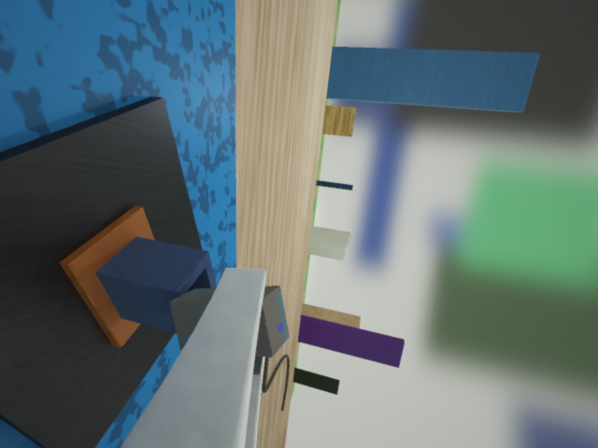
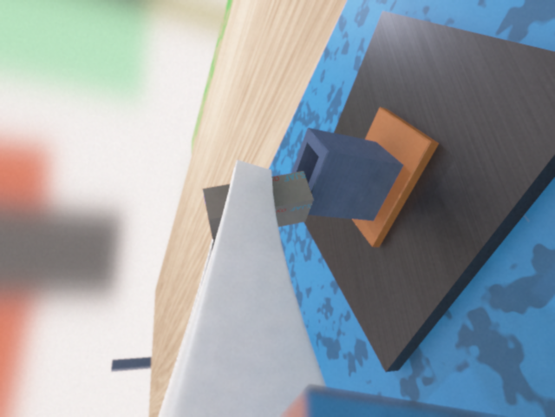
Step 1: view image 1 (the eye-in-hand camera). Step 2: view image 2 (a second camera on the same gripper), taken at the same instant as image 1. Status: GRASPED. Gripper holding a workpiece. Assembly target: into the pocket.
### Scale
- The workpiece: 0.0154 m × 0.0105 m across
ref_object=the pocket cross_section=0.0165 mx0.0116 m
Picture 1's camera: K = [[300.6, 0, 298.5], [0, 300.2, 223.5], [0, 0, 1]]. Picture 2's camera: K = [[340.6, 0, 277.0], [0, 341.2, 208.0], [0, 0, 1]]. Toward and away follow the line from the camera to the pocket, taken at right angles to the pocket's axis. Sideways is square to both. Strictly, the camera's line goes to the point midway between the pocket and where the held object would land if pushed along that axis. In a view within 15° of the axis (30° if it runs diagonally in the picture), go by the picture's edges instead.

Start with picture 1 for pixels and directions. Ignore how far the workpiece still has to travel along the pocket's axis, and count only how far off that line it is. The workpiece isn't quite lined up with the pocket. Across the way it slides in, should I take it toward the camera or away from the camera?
away

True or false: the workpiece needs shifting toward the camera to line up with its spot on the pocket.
False

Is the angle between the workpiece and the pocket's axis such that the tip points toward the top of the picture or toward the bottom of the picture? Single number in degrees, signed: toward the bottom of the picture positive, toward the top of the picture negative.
+11

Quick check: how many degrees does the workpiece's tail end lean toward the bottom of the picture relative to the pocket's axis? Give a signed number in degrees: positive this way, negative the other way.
-11

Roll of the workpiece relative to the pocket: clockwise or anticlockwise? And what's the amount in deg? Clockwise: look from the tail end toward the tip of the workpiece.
26° clockwise

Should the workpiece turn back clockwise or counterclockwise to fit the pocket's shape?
counterclockwise

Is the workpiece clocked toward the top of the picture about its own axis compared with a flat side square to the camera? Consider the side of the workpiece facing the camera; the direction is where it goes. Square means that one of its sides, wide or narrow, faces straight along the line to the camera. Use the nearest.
No

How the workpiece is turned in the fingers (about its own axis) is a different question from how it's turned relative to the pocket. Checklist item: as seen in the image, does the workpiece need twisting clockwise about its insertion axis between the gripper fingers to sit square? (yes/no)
No

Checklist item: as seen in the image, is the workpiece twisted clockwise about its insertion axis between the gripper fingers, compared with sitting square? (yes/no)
Yes

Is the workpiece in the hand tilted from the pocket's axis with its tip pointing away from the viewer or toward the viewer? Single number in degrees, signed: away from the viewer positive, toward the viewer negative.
+17

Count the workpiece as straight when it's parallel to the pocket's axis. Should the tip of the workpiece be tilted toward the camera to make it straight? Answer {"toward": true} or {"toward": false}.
{"toward": true}

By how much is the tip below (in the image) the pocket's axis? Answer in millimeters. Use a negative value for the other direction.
+8.2
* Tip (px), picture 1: (187, 318)
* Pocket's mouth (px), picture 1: (201, 294)
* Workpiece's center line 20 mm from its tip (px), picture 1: (240, 319)
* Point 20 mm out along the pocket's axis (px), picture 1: (254, 307)
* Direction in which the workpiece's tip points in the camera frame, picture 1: [-0.91, 0.12, 0.41]
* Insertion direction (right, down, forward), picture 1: [-0.96, -0.16, 0.22]
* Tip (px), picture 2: (304, 197)
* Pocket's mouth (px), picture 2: (304, 170)
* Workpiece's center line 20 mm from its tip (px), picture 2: (244, 208)
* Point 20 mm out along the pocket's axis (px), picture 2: (251, 162)
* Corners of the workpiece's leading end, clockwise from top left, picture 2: (303, 170), (313, 199), (305, 221), (297, 195)
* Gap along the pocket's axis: 3.2 mm
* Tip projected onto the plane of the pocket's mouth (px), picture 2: (313, 198)
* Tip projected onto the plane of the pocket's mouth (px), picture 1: (178, 316)

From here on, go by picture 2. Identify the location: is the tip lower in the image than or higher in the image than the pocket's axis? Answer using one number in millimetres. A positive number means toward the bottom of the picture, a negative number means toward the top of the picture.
+9.1

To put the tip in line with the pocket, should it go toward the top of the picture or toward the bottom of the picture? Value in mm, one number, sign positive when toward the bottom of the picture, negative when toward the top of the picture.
-9.1
